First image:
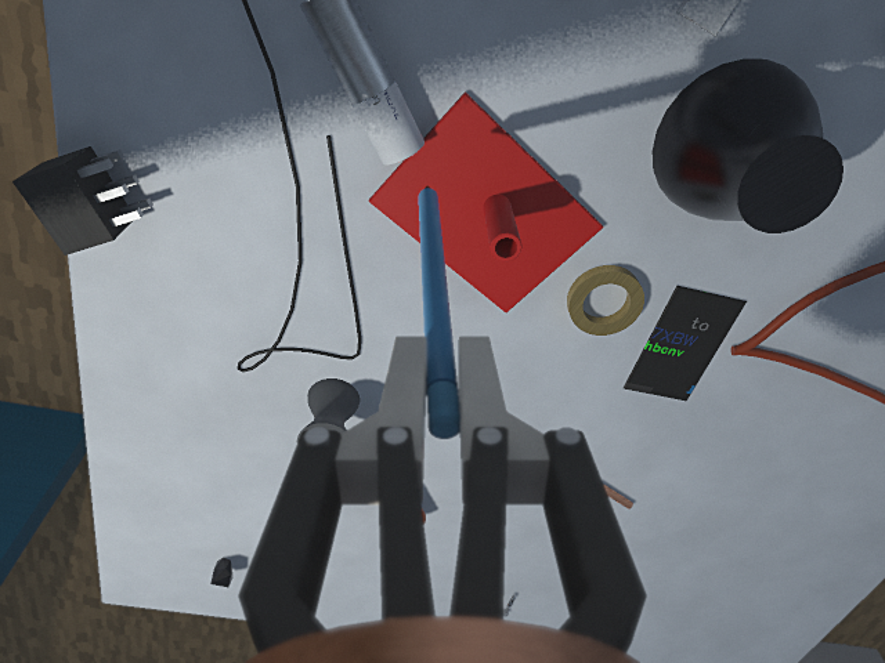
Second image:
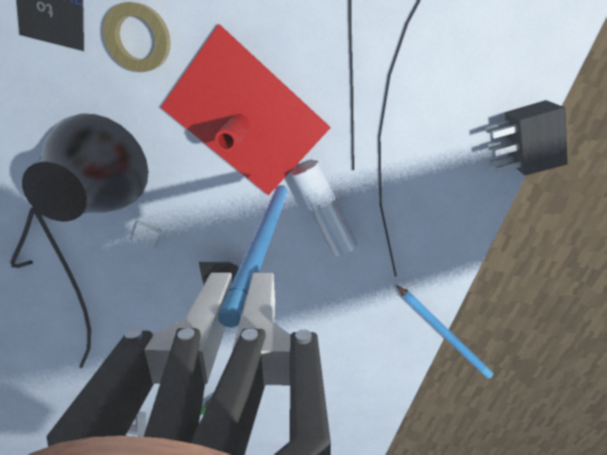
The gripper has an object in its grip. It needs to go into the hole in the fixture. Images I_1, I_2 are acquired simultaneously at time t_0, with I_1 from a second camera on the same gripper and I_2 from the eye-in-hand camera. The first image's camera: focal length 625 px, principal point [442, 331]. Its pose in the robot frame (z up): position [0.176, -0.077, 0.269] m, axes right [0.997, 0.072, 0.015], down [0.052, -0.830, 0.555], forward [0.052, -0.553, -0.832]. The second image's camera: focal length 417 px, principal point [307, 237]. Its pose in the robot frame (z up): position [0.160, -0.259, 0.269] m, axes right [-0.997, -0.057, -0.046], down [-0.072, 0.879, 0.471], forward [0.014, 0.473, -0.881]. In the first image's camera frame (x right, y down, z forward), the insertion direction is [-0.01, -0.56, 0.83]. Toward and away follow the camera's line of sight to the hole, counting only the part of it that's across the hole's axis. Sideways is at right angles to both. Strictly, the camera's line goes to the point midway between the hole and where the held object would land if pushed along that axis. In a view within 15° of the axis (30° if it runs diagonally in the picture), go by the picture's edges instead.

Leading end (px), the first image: [427, 186]
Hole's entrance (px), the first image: [506, 247]
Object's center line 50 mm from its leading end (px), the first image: [431, 247]
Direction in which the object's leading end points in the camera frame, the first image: [-0.05, -0.59, 0.81]
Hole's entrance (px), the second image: [225, 141]
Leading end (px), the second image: [283, 185]
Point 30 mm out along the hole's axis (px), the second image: [213, 156]
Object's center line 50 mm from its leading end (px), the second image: [270, 217]
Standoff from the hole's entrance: 0.0002 m
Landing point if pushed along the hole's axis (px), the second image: [283, 185]
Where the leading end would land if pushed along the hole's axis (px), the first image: [427, 186]
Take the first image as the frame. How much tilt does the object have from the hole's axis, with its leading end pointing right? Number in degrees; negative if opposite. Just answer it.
-2
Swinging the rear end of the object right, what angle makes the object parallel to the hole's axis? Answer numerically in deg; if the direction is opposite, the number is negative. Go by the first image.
-2
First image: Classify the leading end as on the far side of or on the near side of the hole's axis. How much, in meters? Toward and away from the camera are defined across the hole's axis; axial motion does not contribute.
Near side, 0.0314 m
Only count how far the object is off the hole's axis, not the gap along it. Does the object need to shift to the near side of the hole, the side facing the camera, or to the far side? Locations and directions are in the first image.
far
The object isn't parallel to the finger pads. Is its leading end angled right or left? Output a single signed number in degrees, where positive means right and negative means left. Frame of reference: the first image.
-3
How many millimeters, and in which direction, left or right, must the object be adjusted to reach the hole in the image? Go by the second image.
41.9 mm, left
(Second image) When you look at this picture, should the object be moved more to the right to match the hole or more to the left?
left
